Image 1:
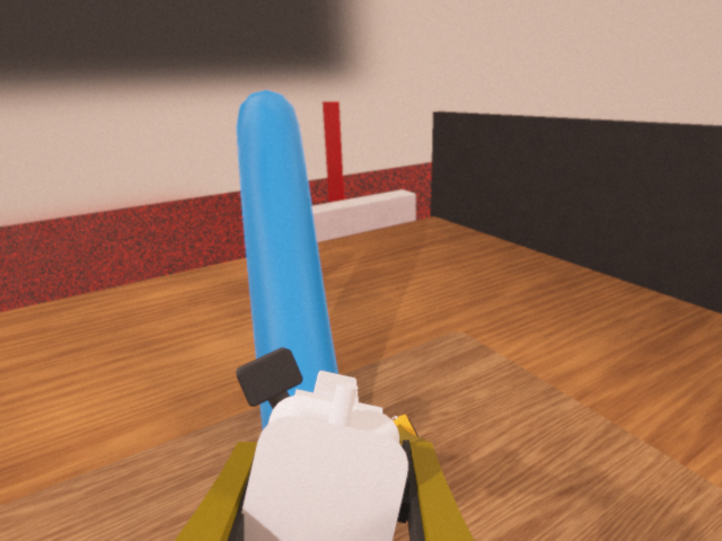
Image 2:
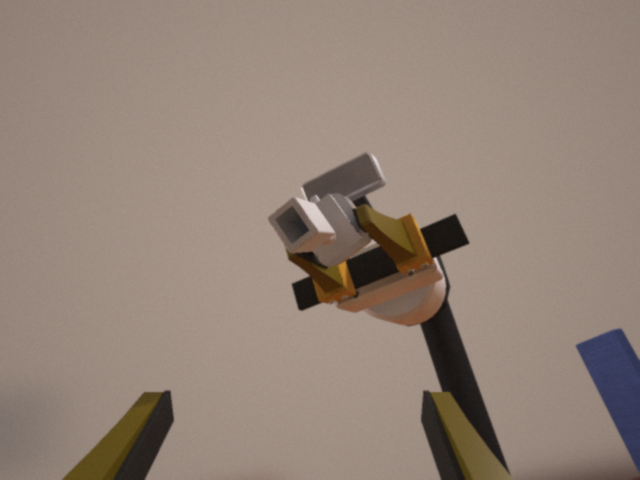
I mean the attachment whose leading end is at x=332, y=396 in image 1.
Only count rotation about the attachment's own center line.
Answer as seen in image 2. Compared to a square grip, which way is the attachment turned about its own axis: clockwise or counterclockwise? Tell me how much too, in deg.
13° counterclockwise
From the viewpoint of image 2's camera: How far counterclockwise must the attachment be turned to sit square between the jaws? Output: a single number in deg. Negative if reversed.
-13
